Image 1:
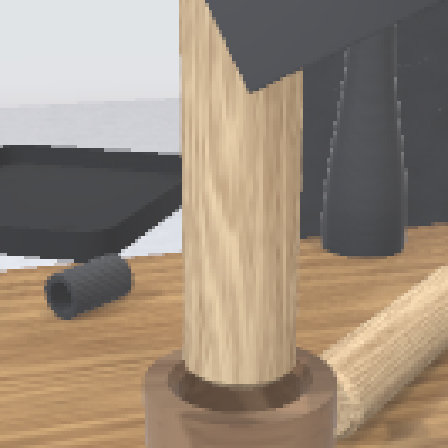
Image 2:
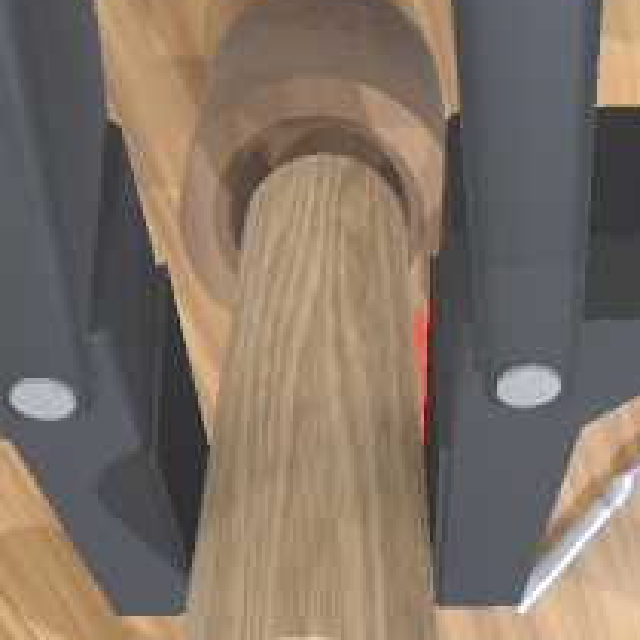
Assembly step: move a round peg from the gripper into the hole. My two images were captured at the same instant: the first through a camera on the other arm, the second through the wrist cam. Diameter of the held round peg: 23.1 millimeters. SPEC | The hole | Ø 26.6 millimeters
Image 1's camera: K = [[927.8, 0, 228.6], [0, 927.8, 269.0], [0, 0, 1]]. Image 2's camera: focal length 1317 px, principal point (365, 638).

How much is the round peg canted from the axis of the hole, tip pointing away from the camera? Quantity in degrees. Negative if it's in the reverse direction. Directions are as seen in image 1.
0
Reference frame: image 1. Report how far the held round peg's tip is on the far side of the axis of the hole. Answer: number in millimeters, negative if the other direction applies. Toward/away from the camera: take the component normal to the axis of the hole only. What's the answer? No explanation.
-1.0
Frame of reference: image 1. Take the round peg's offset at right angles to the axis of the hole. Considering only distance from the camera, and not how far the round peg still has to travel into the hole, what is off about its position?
It is too close to the camera
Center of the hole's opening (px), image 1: (240, 378)
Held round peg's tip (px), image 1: (240, 367)
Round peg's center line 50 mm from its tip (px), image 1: (241, 129)
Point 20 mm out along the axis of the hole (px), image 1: (239, 289)
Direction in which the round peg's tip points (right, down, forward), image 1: [0.00, 0.94, 0.33]
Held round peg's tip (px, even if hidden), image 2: (325, 229)
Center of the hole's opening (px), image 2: (318, 221)
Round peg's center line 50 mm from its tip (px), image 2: (318, 408)
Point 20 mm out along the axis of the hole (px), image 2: (316, 283)
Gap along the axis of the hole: 2.8 mm
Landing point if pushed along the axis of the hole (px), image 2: (325, 221)
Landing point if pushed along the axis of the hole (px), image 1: (240, 380)
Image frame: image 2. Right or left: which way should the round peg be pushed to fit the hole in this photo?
It should be pushed to the left.
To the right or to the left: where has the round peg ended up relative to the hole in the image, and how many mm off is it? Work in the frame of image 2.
To the right, 1.0 mm
